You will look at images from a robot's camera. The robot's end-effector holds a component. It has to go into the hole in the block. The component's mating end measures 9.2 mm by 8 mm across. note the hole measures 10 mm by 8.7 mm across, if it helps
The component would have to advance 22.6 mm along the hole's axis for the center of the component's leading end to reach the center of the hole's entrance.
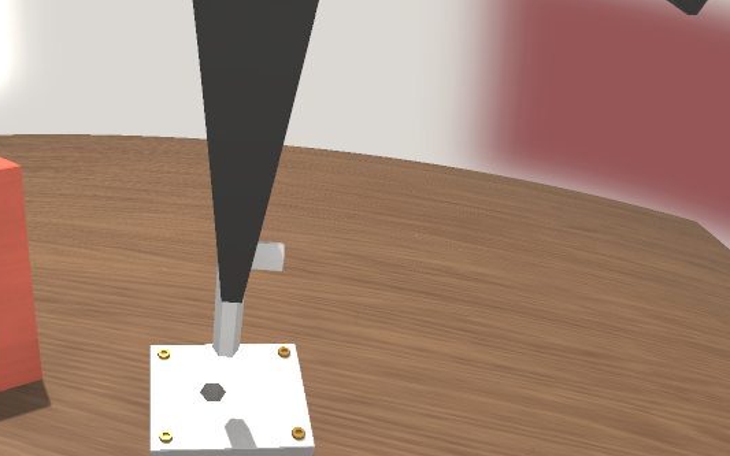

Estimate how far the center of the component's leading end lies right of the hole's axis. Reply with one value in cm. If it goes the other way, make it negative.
+0.34
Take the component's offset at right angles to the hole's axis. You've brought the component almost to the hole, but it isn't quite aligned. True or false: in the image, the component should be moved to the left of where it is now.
True
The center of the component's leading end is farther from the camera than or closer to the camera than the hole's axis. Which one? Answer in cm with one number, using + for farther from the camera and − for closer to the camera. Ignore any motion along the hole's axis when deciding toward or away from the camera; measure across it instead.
+0.06
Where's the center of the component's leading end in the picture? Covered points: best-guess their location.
[225, 349]
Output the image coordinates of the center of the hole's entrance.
[212, 392]
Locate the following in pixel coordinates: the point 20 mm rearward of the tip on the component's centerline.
[229, 307]
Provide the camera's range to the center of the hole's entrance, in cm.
24.5 cm
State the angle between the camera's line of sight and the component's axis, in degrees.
43°
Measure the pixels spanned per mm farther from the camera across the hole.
2.1
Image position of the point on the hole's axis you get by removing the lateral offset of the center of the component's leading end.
[215, 350]
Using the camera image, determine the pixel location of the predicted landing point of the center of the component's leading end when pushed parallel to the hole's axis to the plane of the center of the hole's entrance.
[221, 391]
